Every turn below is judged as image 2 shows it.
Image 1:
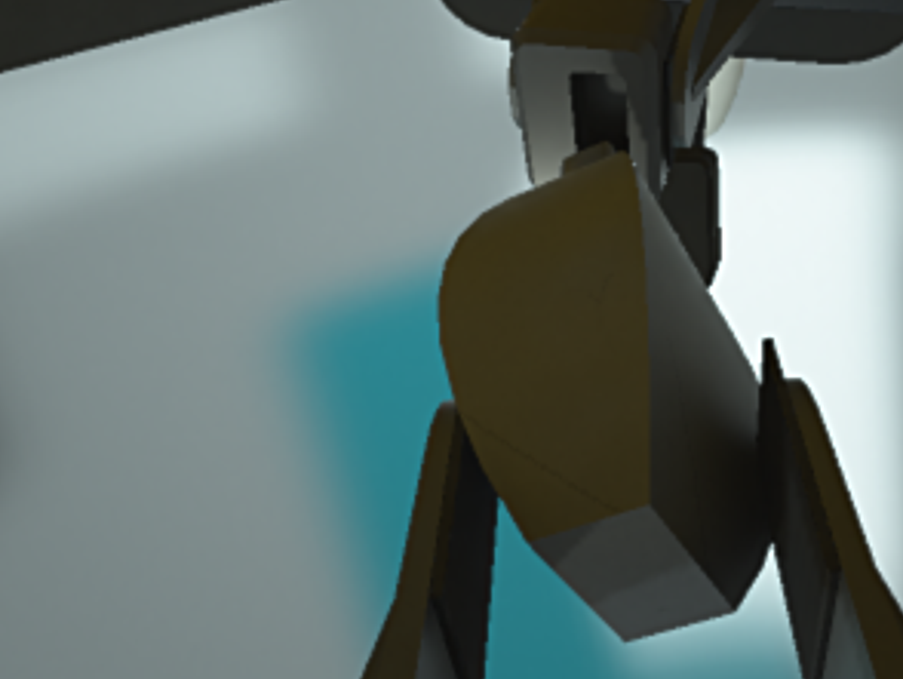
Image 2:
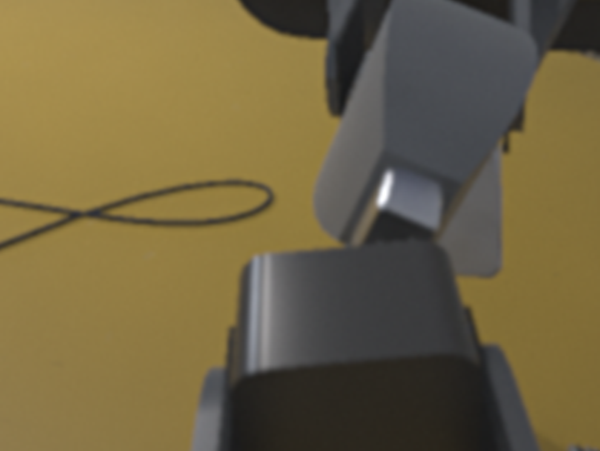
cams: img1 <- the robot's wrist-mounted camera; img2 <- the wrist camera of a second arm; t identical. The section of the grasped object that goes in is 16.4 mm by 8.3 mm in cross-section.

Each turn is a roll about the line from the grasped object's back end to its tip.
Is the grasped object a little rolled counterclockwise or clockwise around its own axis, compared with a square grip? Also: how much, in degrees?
23° clockwise
